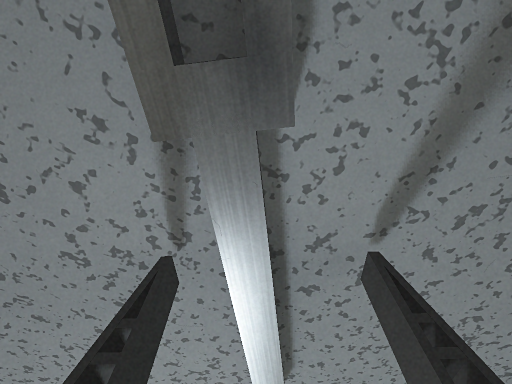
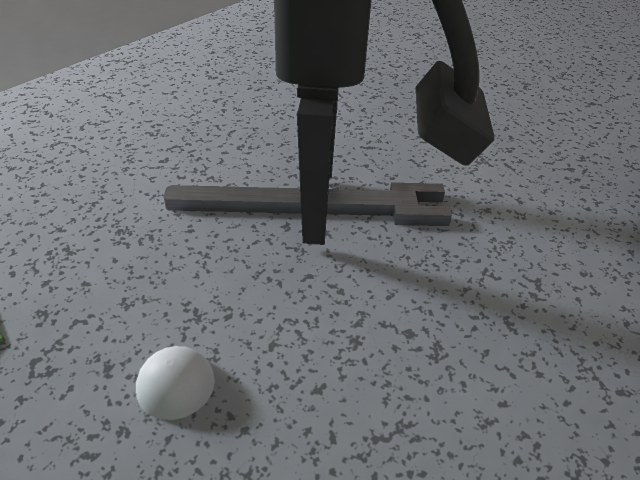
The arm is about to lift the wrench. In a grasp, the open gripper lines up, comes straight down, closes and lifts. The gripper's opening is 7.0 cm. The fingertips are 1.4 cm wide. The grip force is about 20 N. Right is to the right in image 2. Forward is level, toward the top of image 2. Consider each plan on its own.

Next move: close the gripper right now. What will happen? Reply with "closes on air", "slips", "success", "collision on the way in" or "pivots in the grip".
success

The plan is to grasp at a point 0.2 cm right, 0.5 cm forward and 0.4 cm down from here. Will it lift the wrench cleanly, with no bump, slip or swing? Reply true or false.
true

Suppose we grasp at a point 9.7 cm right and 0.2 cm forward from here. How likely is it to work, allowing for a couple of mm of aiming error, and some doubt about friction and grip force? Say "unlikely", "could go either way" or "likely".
could go either way

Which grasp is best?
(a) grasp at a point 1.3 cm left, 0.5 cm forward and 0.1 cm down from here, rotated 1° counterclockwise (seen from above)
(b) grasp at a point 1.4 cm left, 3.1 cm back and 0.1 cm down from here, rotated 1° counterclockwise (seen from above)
(a)

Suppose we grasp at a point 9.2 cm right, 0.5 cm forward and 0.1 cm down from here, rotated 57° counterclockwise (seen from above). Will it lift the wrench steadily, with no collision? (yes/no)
no

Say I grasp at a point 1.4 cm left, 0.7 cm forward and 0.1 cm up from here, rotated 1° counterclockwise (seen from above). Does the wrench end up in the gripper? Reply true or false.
true
